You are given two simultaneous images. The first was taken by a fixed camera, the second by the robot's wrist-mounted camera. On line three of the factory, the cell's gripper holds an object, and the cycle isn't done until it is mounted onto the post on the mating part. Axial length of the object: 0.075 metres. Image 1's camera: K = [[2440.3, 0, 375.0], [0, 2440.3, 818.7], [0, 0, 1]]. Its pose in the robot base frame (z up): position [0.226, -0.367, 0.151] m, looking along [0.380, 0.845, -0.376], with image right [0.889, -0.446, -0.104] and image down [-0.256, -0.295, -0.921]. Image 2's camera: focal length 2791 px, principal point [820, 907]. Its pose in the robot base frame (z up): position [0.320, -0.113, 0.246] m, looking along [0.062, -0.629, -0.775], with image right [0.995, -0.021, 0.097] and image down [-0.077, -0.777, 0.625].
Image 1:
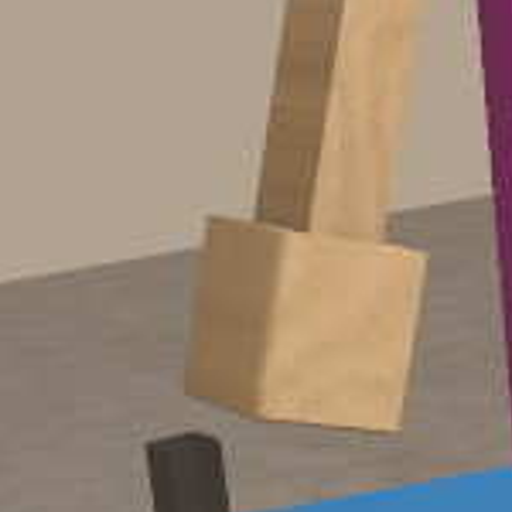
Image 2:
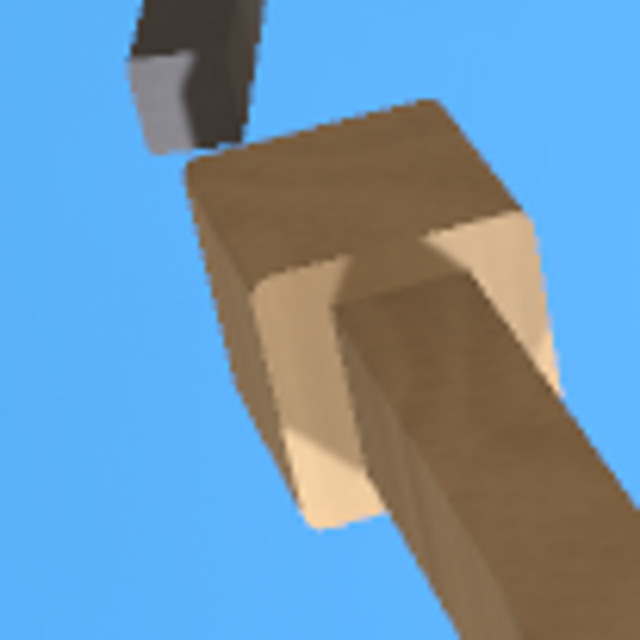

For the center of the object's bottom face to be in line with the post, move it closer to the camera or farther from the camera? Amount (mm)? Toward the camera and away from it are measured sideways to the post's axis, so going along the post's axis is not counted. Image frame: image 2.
5.5 mm closer
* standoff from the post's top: 2.3 mm
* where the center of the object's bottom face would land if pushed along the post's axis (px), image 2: [339, 230]
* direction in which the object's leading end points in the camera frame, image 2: [-0.39, -0.58, 0.72]
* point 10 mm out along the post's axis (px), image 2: [170, 184]
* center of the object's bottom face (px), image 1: [288, 413]
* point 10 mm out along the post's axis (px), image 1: [166, 326]
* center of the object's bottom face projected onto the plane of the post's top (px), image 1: [291, 440]
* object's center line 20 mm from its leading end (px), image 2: [446, 420]
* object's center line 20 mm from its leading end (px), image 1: [326, 172]
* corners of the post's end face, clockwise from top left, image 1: [142, 443], [195, 431], [222, 440], [168, 452]
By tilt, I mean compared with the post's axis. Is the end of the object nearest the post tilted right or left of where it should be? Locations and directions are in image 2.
left
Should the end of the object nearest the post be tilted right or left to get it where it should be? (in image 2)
right
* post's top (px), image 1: [182, 441]
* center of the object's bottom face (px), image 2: [337, 249]
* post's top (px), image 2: [186, 102]
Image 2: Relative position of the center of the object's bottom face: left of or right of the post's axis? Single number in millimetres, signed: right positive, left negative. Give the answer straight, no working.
8.7
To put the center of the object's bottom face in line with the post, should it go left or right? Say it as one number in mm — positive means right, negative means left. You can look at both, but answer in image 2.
-8.7
